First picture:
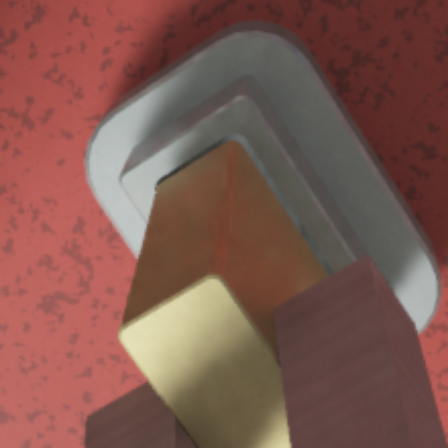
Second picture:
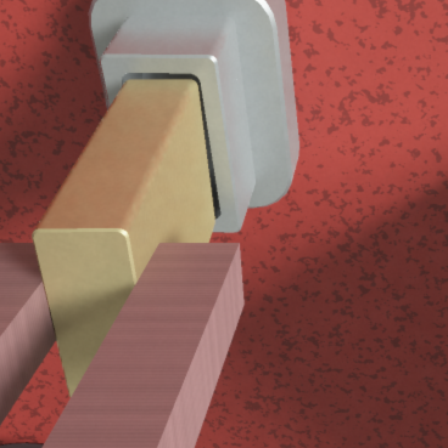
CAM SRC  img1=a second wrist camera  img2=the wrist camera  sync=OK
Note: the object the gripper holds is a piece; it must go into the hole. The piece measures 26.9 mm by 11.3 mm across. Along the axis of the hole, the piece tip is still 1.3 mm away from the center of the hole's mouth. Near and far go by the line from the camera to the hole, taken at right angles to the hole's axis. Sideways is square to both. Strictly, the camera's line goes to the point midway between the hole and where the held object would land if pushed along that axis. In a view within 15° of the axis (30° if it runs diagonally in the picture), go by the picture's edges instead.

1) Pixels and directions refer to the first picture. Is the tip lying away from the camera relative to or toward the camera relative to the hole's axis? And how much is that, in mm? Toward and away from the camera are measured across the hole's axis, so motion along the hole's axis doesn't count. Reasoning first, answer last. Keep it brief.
The first picture: tip at [258, 256], hole at [259, 256]
The second picture: tip at [171, 155], hole at [173, 149]
Let g be the gap along the axis, d the offset away from the first picture's camera, and s the offset to the right in the first picture
s ≈ -0.2 mm
In the first picture it looks 0.1 mm out along the axis: 0.27 g + 0.96 d = 0.1
In the second picture it looks 1.0 mm out along the axis: 0.59 g - 0.79 d - 0.14 s = 1.0
Solving: g = 1.3 mm, d = -0.3 mm
=> toward, 0.3 mm
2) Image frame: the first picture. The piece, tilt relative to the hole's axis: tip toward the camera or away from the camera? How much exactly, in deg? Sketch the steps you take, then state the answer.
Tip at [258, 256]
30 mm back along its center line: [249, 363]
If it were straight, that would be at [249, 339]
The difference has a component of 23.7 px away from the camera
At about 9.62 px/mm, that's 23.7 / 9.62 = 2.5 mm
Its rear end leans asin(2.5 / 30) = 5° that way, so its tip points toward the camera
=> toward, 5°
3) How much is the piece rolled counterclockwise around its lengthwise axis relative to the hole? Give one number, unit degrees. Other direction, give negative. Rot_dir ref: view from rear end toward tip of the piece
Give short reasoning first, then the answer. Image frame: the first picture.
Across its tip, its midline runs from [216, 281] to [300, 232]
Matched to the hole, that would run from [216, 281] to [300, 231]
So it's rolled about 0°
=> 0
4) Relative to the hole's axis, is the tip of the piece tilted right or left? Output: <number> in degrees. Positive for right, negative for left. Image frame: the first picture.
-1
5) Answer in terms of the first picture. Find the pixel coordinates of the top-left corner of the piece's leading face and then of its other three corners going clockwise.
[152, 187], [236, 135], [361, 324], [278, 371]
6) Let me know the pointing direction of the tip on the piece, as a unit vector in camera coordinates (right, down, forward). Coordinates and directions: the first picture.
[0.09, -0.42, 0.90]
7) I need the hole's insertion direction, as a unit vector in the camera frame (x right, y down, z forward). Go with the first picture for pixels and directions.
[0.09, -0.34, 0.93]
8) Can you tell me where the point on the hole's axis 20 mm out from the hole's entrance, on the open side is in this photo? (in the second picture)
[138, 224]
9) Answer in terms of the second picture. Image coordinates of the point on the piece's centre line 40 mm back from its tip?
[102, 310]
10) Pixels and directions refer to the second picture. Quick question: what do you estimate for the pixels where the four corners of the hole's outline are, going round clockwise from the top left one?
[119, 72], [199, 73], [222, 219], [149, 219]
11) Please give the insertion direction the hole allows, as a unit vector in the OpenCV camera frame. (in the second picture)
[0.04, -0.55, 0.83]
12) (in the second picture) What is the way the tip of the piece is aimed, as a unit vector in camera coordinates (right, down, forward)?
[-0.01, -0.49, 0.87]
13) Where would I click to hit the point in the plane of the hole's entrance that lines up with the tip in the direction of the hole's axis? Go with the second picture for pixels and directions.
[173, 151]
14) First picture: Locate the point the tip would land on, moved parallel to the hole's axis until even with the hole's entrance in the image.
[258, 253]
